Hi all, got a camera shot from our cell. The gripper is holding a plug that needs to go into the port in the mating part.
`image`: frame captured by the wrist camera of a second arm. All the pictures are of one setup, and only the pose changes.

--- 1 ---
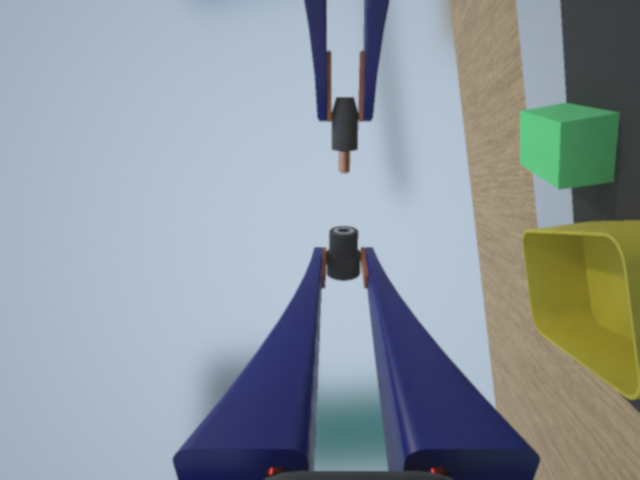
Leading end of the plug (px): (344, 172)
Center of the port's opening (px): (343, 230)
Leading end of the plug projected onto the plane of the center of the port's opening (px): (343, 230)
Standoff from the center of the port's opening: 29.4 mm

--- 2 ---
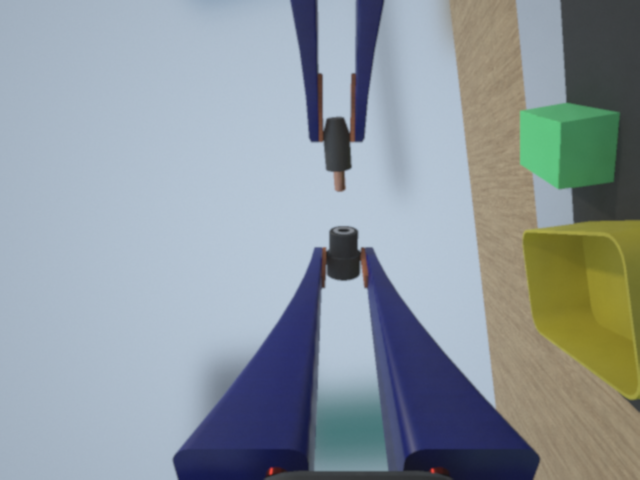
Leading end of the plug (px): (340, 190)
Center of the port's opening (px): (343, 230)
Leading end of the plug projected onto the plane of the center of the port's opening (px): (340, 231)
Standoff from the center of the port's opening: 20.9 mm
